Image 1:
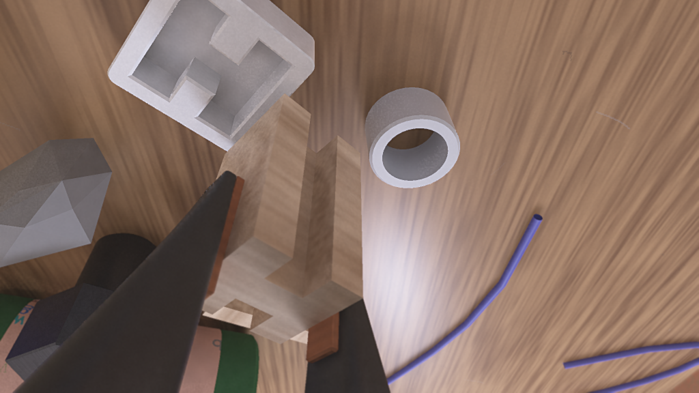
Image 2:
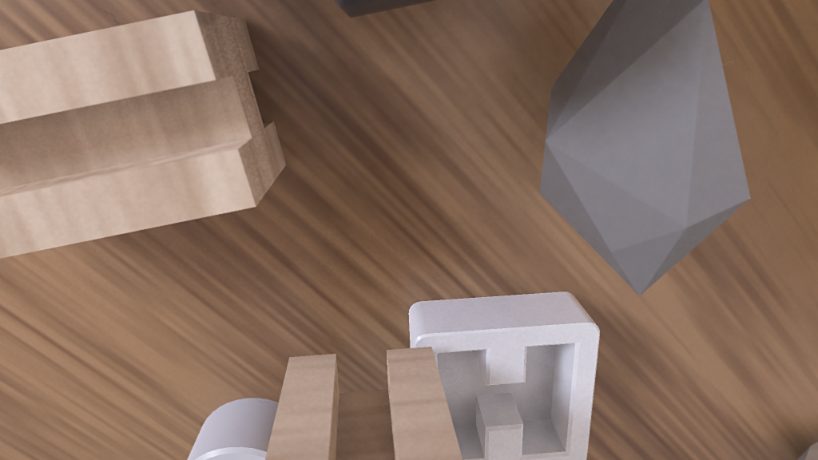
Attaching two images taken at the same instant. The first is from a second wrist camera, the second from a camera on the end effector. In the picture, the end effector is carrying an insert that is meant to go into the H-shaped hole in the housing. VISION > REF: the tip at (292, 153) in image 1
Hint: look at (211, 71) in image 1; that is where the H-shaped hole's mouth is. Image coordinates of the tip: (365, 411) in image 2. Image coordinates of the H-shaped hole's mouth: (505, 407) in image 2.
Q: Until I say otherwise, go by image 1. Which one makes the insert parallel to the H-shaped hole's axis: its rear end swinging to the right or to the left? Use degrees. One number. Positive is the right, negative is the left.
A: 3
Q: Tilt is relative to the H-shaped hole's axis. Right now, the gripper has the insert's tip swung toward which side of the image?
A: Right
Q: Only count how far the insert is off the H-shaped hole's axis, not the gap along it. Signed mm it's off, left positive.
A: -23 mm
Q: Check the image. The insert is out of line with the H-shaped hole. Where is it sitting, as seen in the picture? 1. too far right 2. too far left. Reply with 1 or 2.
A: 1
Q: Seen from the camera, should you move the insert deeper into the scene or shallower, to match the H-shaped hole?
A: Shallower
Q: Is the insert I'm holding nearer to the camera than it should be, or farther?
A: It's farther than it should be.
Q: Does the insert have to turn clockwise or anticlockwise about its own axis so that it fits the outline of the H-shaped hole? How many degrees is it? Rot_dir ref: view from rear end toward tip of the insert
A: 1° anticlockwise
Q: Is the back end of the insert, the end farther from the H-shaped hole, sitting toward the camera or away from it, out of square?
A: Away from it
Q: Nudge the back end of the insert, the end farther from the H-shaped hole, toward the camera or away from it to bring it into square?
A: Toward the camera
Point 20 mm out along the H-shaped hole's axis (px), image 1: (194, 118)
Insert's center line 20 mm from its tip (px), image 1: (283, 207)
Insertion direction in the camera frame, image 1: [-0.06, -0.68, 0.73]
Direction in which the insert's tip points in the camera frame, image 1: [0.01, -0.69, 0.72]
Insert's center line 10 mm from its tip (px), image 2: (366, 450)
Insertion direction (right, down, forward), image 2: [-0.06, -0.35, 0.94]
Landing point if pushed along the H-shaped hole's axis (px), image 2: (365, 399)
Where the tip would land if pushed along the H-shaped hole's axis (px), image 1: (293, 145)
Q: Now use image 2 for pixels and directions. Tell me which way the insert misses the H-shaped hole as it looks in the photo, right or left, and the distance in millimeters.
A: Left, 27 millimeters
